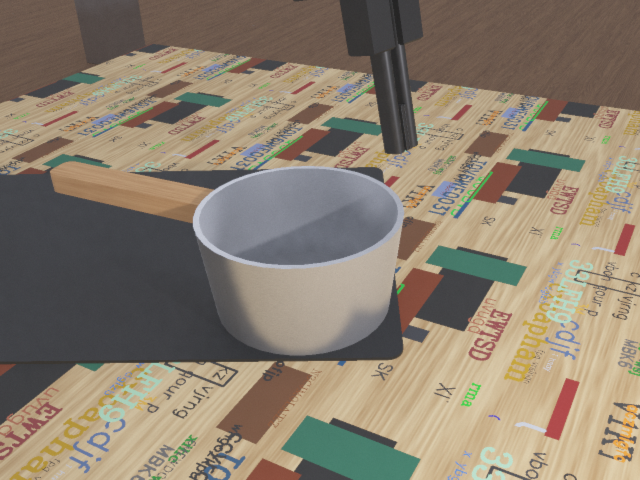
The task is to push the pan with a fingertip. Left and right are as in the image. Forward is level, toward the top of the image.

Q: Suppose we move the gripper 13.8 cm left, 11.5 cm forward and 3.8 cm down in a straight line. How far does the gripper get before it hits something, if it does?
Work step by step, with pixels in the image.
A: Path of the gripper's tip: (401, 148) to (198, 138)
Height above the table: 9.9 cm to 6.2 cm
Nothing is in the way.
Answer: All the way
